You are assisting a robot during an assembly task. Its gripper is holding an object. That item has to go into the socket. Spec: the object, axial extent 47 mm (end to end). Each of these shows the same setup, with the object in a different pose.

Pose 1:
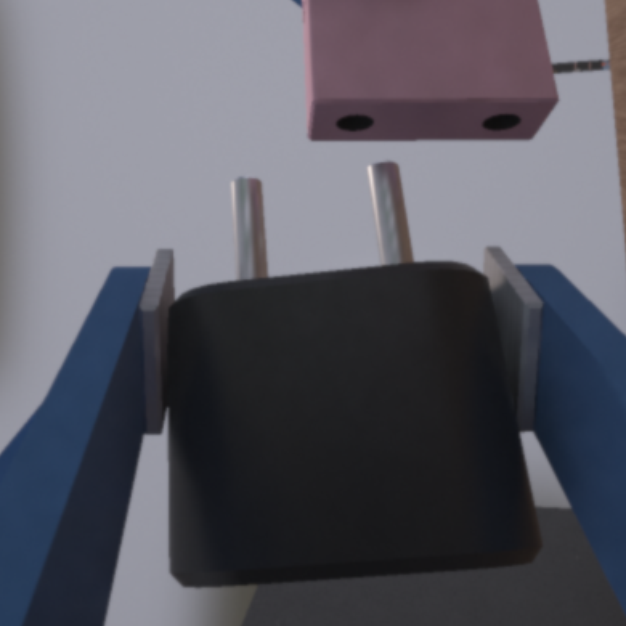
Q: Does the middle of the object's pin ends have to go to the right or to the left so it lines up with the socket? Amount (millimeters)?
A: right, 16 mm
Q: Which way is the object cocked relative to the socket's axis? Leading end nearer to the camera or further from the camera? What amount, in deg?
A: nearer, 1°
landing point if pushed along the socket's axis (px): (313, 154)

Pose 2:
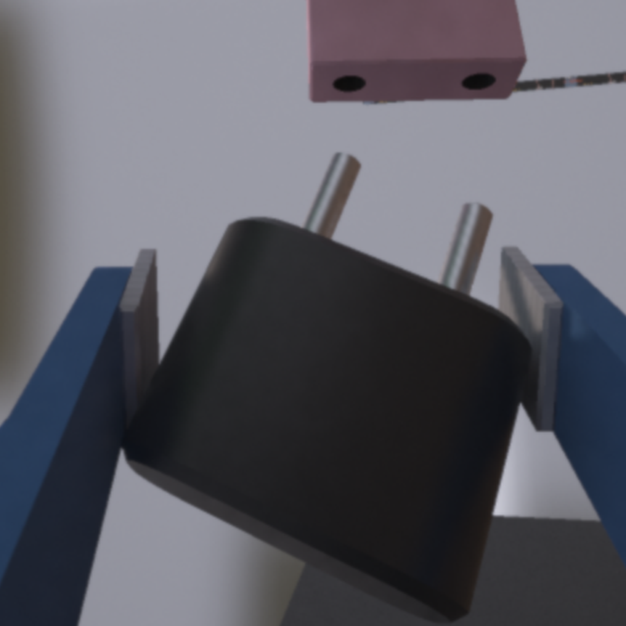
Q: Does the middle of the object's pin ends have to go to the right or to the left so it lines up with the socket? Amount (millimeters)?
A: right, 2 mm
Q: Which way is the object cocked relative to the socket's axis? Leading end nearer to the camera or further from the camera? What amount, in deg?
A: further, 9°
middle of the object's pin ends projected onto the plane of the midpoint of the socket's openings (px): (402, 87)

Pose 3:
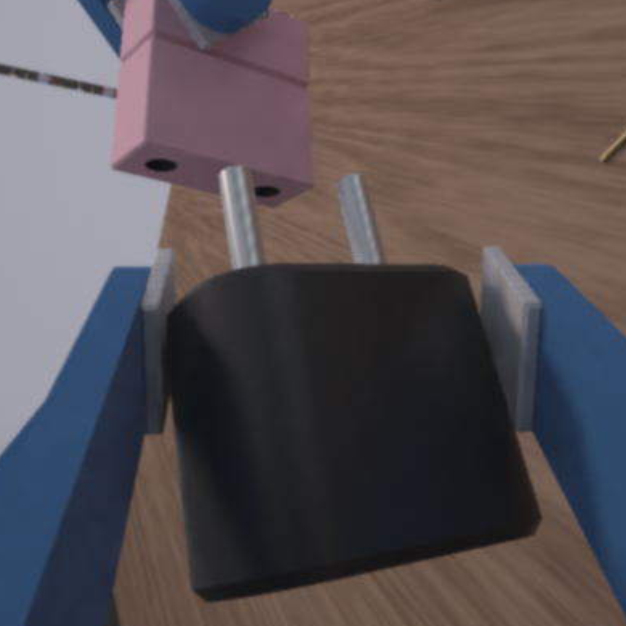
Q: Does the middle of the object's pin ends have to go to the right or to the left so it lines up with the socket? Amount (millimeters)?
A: left, 12 mm
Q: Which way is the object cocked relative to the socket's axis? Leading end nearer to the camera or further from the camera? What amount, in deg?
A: further, 2°
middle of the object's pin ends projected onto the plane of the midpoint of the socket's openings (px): (293, 144)

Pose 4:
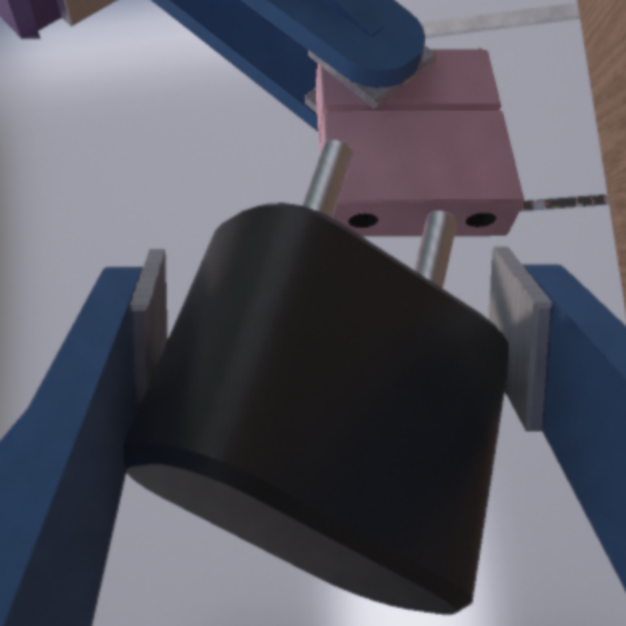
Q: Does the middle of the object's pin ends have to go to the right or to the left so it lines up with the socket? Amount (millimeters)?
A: right, 4 mm
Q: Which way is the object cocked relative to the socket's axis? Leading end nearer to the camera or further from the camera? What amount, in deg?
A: further, 5°
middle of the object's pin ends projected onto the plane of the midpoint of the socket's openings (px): (389, 160)
